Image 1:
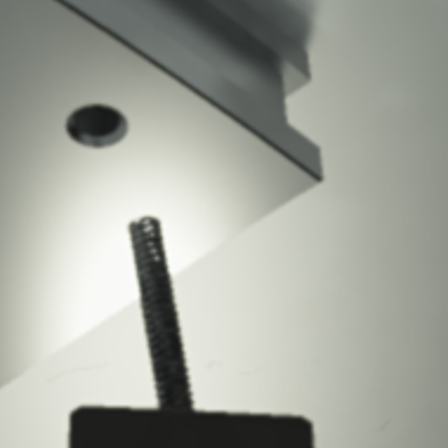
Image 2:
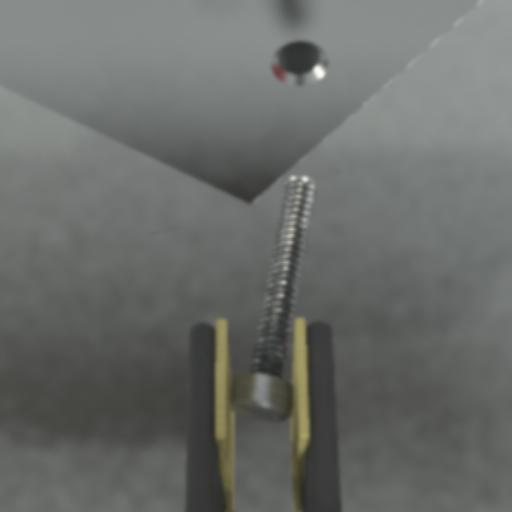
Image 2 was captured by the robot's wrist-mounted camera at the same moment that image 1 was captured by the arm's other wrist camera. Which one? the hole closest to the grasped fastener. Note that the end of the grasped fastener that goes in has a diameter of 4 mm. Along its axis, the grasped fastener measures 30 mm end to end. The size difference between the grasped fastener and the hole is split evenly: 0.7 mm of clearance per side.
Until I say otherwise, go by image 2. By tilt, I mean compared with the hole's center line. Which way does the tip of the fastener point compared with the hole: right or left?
Right
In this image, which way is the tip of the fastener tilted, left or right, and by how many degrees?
Right, 12 degrees
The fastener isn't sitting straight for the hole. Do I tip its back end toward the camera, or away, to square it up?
Toward
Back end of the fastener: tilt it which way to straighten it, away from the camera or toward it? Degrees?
Toward the camera, 10°
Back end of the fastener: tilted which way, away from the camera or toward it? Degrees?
Away from the camera, 10°
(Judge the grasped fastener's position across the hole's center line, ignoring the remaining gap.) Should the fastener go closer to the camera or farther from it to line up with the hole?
Closer
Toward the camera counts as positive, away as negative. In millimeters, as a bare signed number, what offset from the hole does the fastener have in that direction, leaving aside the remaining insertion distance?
-5.5
